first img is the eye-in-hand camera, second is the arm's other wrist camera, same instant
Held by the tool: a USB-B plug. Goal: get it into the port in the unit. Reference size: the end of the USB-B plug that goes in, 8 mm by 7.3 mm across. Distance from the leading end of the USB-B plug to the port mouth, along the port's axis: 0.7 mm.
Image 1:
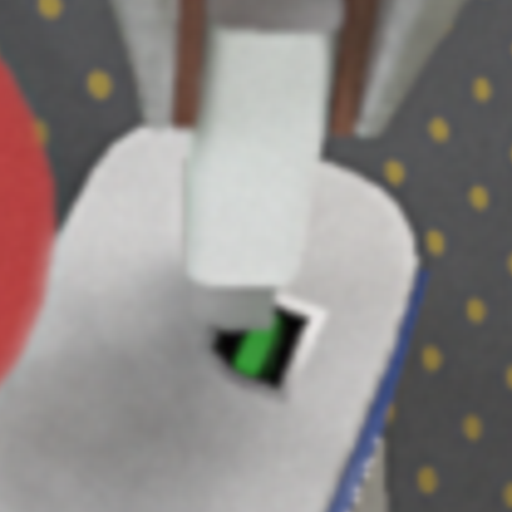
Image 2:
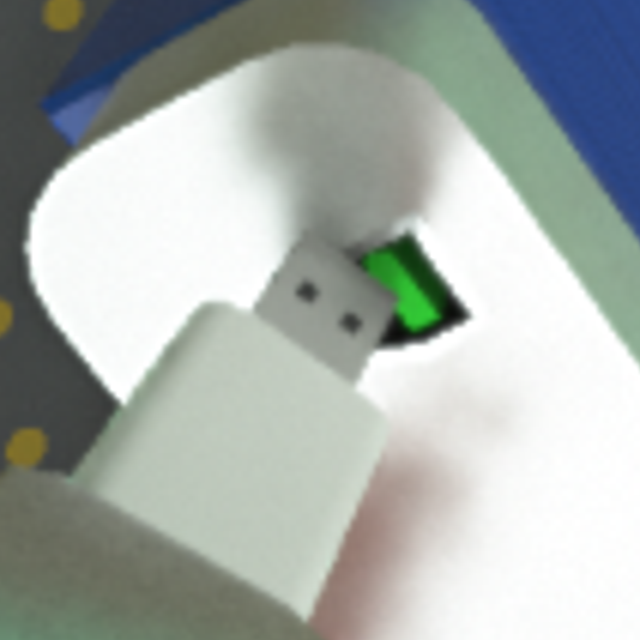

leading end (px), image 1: [230, 294]
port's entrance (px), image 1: [258, 338]
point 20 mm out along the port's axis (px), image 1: [272, 236]
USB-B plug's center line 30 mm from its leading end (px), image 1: [256, 91]
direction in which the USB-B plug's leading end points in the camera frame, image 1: [-0.05, 0.63, 0.77]
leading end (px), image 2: [325, 298]
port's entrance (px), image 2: [398, 297]
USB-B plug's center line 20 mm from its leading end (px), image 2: [218, 488]
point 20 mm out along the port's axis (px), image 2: [333, 511]
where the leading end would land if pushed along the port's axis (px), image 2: [327, 292]
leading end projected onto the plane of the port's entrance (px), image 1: [230, 297]
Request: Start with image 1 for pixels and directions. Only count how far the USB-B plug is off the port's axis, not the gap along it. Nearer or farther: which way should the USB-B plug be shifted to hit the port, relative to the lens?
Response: Nearer
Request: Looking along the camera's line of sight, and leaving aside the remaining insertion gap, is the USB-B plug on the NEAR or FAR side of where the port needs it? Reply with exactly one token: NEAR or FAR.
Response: FAR
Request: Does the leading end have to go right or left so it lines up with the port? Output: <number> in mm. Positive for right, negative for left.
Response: 3.1
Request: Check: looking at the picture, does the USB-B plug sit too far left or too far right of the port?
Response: Too far left
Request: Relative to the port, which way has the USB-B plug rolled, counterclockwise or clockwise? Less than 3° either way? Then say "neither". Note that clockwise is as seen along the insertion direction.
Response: counterclockwise
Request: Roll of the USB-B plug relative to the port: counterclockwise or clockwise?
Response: counterclockwise
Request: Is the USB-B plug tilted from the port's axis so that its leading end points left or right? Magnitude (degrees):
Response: left, 1°
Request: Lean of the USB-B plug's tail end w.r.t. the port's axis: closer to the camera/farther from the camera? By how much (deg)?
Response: farther, 7°
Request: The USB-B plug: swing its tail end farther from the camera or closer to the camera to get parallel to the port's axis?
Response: closer
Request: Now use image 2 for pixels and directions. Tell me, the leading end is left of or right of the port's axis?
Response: left
